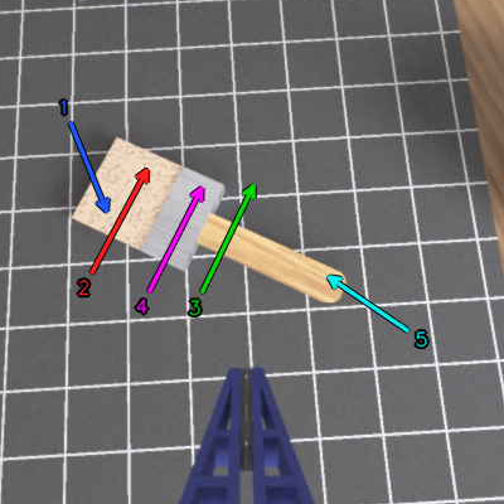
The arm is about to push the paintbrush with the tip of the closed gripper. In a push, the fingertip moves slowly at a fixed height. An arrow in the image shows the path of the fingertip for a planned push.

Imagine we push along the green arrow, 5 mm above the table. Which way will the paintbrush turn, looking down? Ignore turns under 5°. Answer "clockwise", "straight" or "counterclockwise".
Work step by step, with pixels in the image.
The push goes from (202, 291) to (253, 186).
In the image, it goes mostly up.
The center of mass is at (191, 222).
The push's line passes right of the center of mass.
Pushing up, right of the center of mass, turns it counterclockwise.
Answer: counterclockwise
